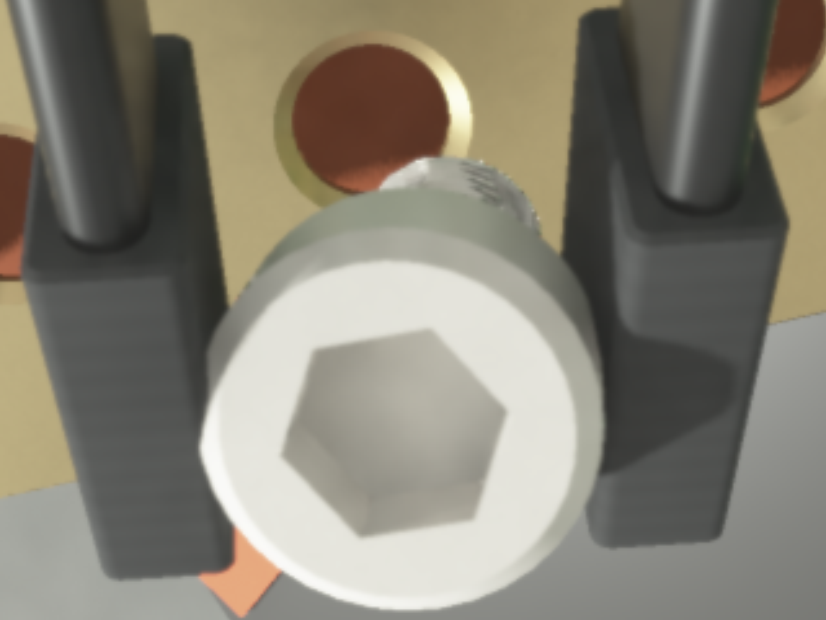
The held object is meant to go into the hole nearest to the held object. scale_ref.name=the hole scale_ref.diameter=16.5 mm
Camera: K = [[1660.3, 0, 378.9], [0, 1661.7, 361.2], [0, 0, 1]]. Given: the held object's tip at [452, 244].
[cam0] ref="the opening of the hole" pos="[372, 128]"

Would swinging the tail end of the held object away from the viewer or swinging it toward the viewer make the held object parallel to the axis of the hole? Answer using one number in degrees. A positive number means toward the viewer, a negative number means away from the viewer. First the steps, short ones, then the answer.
Leading end at [452, 244]
30 mm back along its center line: [418, 355]
If it were straight, that would be at [488, 407]
The difference has a component of 58.5 px toward the viewer
At about 12.95 px/mm, that's 58.5 / 12.95 = 4.5 mm
Its tail end leans asin(4.5 / 30) = 9° that way, so its leading end points away from the viewer
Final answer: -9

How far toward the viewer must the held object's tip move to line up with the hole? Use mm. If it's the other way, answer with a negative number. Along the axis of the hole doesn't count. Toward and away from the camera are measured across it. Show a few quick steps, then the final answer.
Leading end at [452, 244], hole at [372, 128]
Gap along the axis ≈ 31.4 mm
Pushed straight in, it lands at [427, 128]
Its miss has a component of 10.2 px away from the viewer
Scale that way ≈ 9.38 px/mm
Offset = 10.2 / 9.38 = 1.1 mm
Final answer: 1.1

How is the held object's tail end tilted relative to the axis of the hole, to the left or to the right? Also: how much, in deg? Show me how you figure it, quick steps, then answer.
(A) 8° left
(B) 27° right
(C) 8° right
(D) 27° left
Leading end at [452, 244]
30 mm back along its center line: [418, 355]
If it were straight, that would be at [488, 407]
The difference has a component of 59.7 px to the left
At about 14.56 px/mm, that's 59.7 / 14.56 = 4.1 mm
Its tail end leans asin(4.1 / 30) = 8° that way, so its leading end points to the right
Final answer: A

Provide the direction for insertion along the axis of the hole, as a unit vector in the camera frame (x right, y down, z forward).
[-0.04, -0.44, 0.90]

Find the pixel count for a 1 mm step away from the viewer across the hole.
9.4

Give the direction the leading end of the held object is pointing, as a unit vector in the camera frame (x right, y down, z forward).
[0.12, -0.32, 0.94]

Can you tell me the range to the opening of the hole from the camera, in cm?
17.1 cm
